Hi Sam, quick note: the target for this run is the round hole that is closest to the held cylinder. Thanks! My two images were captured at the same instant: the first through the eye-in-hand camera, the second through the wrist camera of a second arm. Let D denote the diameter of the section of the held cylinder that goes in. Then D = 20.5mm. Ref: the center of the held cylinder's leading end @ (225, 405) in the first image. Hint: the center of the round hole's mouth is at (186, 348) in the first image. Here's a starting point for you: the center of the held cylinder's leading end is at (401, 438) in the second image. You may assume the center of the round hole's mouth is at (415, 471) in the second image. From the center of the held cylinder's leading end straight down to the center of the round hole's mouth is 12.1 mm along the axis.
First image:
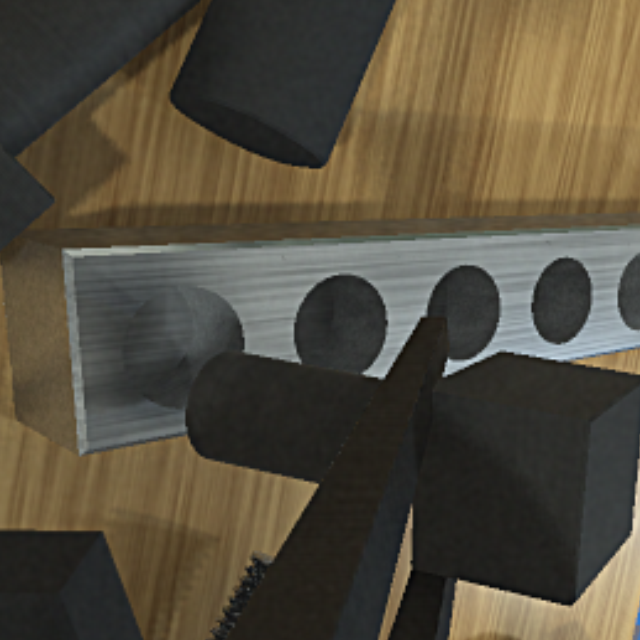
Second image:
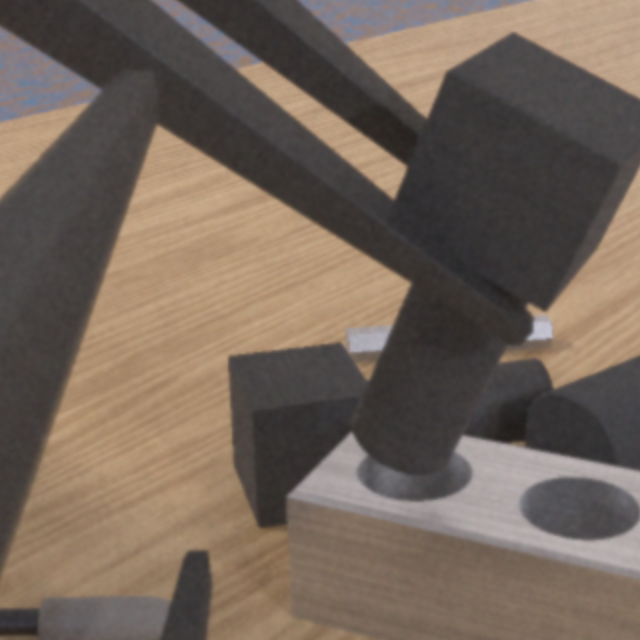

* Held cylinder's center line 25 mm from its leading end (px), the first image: (343, 429)
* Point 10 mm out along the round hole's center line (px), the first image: (213, 358)
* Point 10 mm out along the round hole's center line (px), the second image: (415, 427)
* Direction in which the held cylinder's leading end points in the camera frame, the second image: [-0.35, 0.77, 0.53]
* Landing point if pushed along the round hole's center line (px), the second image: (401, 492)
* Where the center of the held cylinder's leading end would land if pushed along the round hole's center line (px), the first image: (192, 391)
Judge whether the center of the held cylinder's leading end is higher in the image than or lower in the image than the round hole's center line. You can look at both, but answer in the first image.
Lower
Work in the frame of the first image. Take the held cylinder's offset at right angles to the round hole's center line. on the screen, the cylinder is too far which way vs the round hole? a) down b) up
a
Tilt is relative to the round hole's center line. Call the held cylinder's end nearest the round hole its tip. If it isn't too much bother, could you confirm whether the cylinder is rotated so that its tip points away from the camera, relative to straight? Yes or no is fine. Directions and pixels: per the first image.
No
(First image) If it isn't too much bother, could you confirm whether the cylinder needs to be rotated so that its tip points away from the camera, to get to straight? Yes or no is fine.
Yes
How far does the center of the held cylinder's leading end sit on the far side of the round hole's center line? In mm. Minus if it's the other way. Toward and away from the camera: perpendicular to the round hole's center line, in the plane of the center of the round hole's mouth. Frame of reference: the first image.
4.8
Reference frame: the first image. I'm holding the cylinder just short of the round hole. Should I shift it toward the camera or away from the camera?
I should shift it toward the camera.
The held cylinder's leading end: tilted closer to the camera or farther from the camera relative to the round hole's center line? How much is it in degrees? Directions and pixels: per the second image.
10.9° farther
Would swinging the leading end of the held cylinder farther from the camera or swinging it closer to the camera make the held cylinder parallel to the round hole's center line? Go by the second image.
Closer
